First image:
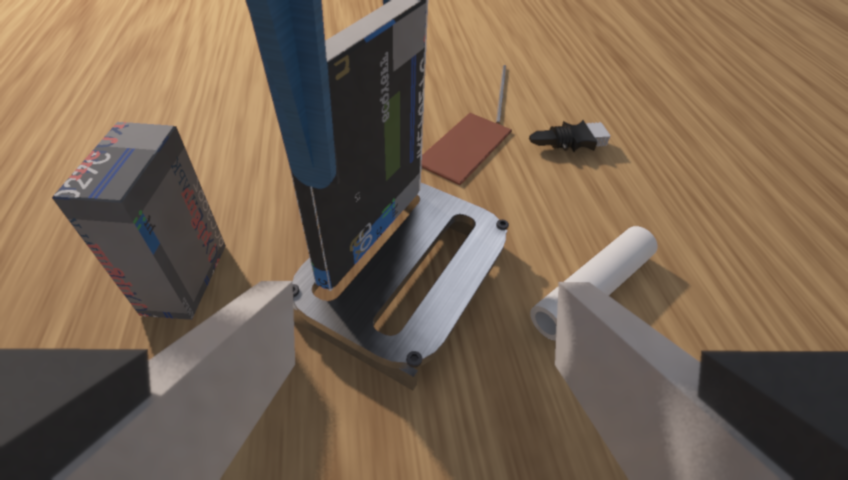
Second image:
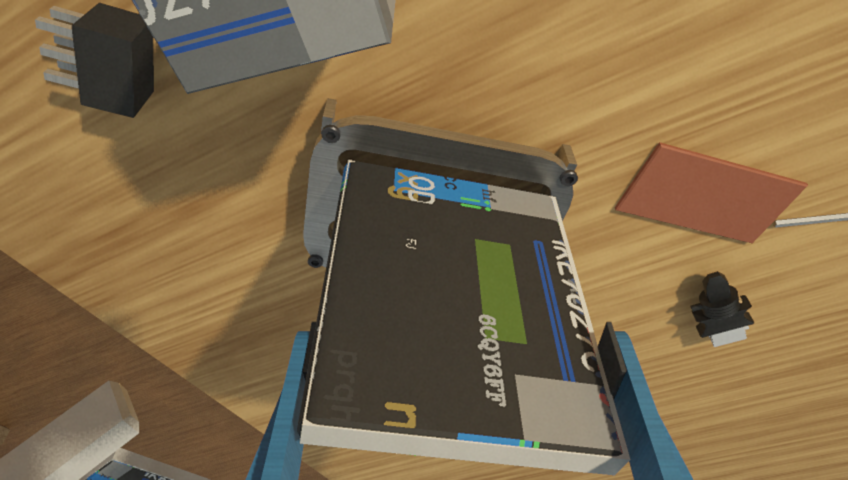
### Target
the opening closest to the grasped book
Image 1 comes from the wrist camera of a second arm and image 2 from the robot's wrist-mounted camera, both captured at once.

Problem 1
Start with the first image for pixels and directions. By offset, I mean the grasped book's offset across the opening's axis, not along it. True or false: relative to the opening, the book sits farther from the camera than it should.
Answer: True
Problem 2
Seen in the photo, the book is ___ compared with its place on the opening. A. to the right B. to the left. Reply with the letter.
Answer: A
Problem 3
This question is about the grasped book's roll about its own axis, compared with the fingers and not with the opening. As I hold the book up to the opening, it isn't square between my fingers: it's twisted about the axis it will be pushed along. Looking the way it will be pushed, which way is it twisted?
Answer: Clockwise
